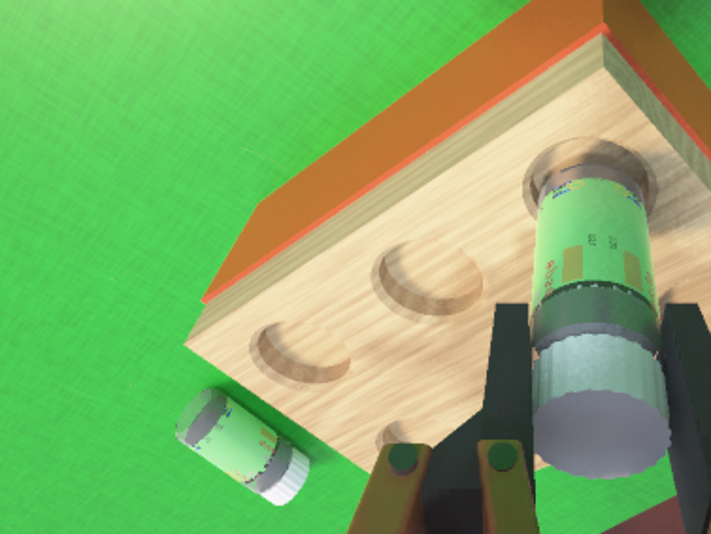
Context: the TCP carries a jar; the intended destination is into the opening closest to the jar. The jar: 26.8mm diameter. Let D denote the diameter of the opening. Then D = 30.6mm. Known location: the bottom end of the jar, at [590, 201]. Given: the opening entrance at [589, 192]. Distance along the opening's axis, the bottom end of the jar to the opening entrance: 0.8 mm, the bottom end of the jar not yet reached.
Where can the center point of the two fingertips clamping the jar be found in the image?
[593, 343]
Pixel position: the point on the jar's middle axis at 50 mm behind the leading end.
[595, 359]
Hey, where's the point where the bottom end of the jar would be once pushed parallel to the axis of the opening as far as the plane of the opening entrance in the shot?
[590, 199]
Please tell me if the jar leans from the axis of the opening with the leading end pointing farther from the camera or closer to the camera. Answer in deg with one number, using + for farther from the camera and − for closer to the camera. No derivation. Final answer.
+1
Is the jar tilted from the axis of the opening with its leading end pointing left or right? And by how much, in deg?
Left, 1°
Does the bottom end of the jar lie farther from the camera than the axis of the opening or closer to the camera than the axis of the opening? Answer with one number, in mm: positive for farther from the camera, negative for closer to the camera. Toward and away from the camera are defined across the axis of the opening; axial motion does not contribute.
+2.4
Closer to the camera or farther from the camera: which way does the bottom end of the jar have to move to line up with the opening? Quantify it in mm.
Closer, 2.4 mm
